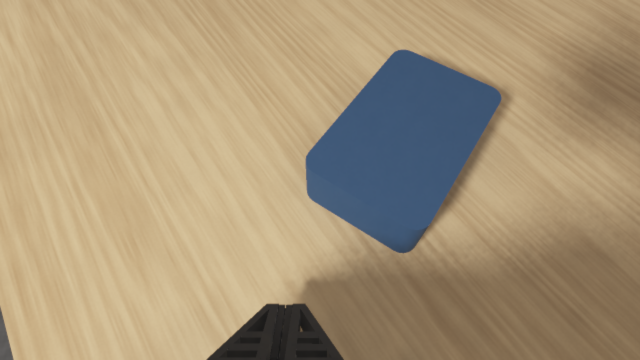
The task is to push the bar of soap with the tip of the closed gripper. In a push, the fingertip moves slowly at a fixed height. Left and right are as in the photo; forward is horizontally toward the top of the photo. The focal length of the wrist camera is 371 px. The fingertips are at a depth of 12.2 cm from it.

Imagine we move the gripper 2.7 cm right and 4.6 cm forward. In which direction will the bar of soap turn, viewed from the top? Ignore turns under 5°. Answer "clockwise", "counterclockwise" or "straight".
straight
